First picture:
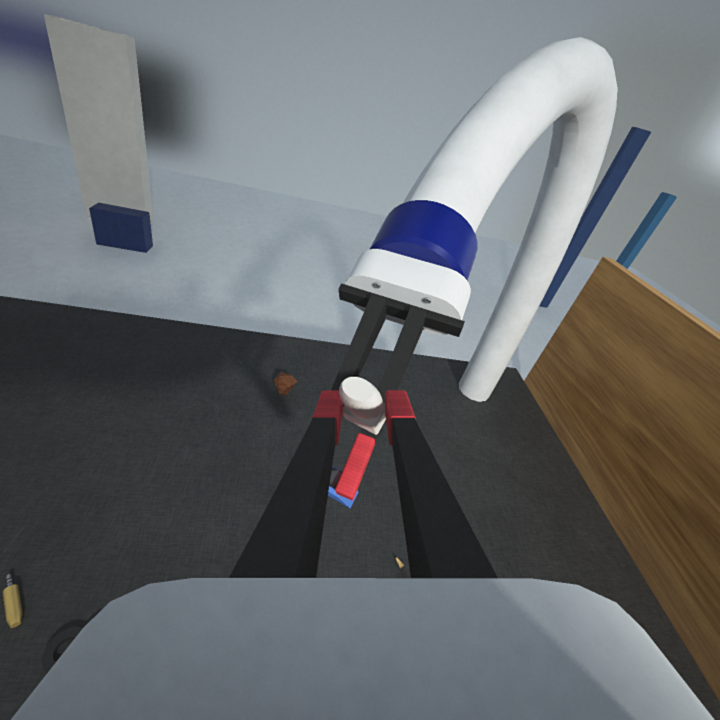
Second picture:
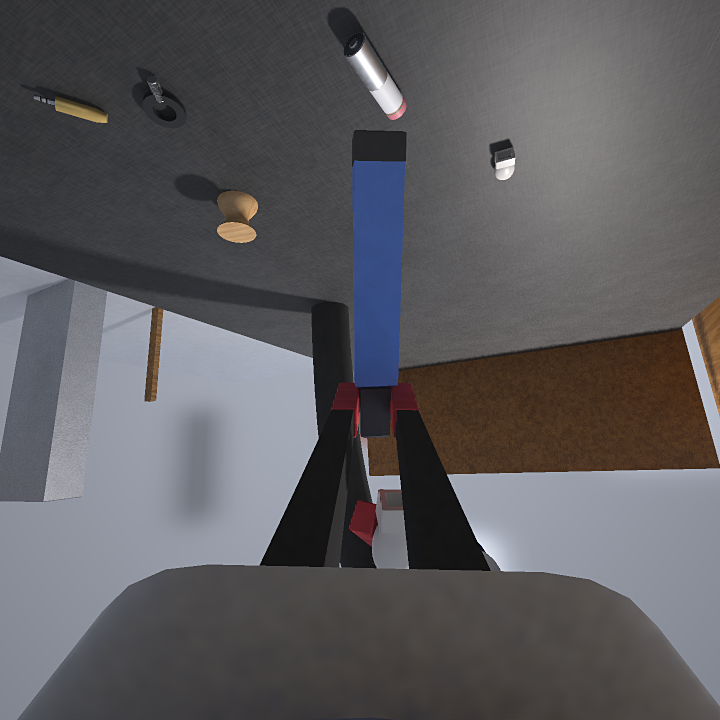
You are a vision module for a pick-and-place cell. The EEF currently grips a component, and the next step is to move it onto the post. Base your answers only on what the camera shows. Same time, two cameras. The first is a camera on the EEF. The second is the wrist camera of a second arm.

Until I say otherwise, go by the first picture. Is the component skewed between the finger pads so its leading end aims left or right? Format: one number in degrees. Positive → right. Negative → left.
7
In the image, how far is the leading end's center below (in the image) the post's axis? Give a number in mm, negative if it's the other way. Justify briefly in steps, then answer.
Leading end at (366, 415), post at (322, 470)
Gap along the axis ≈ 10.9 mm
Pushed straight on, it lands at (367, 421)
Its miss has a component of 48.3 px up in the image
Scale that way ≈ 2.0 px/mm
Offset = 48.3 / 2.0 = 24.2 mm
Answer: -24.2
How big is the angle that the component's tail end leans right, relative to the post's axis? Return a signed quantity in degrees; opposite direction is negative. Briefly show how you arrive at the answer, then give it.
Leading end at (366, 415)
30 mm back along its center line: (358, 391)
If it were straight, that would be at (364, 394)
The difference has a component of 5.5 px left
At about 2.38 px/mm, that's 5.5 / 2.38 = 2.3 mm
Its tail end leans asin(2.3 / 30) = 4° that way, so its leading end points right
Answer: -4
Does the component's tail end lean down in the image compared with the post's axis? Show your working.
Leading end at (366, 415)
30 mm back along its center line: (358, 391)
If it were straight, that would be at (364, 394)
The difference has a component of 3.3 px up in the image
At about 2.25 px/mm, that's 3.3 / 2.25 = 1.5 mm
Its tail end leans asin(1.5 / 30) = 3° that way, so its leading end points down in the image
Answer: No
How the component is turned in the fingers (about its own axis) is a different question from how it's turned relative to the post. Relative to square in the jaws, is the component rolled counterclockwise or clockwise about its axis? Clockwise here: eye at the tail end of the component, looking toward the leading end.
Clockwise
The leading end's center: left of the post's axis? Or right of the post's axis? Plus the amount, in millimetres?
22.1 mm right
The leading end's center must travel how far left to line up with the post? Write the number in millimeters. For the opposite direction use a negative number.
22.1
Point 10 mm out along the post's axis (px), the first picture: (319, 466)
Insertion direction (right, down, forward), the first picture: [0.04, 0.44, 0.90]
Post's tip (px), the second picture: (374, 435)
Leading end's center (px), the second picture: (403, 499)
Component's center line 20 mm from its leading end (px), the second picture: (397, 540)
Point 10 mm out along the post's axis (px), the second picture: (374, 454)
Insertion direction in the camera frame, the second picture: [0.00, -0.96, -0.29]
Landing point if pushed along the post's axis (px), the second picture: (404, 475)
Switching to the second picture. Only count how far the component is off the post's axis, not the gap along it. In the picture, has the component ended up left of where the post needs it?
No
